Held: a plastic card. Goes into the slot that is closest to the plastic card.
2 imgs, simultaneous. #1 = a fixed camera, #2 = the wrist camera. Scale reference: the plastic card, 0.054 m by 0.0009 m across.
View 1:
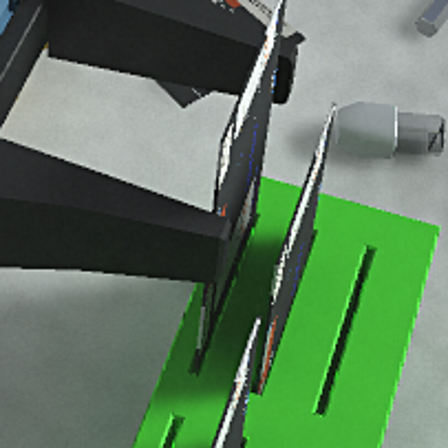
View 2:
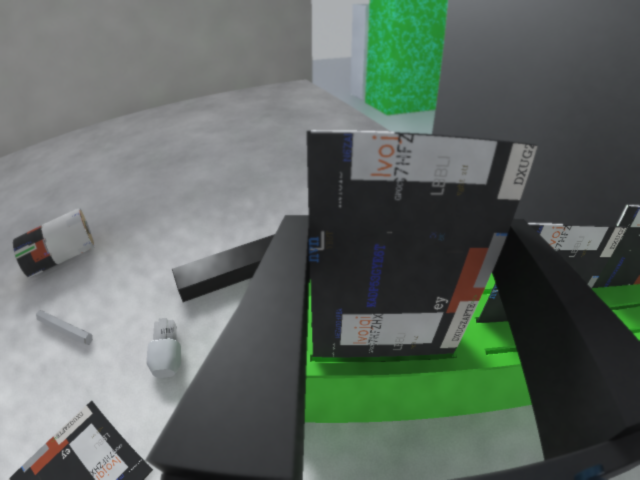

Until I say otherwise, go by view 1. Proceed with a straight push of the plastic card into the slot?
Yes. It's lined up and straight, so push it straight in.
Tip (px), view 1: (226, 287)
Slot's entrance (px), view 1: (225, 290)
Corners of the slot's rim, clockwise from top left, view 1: (249, 213), (257, 215), (198, 372), (190, 370)
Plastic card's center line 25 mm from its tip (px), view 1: (234, 227)
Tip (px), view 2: (385, 355)
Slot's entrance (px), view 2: (385, 357)
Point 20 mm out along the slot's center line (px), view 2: (393, 326)
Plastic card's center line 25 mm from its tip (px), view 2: (395, 314)
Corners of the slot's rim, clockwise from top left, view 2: (312, 356), (453, 352), (454, 356), (312, 360)
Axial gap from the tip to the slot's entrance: 1.2 mm
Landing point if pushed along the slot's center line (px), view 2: (385, 357)
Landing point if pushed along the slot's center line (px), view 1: (226, 289)

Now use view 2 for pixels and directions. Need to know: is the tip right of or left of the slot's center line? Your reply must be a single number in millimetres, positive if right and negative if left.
-0.3
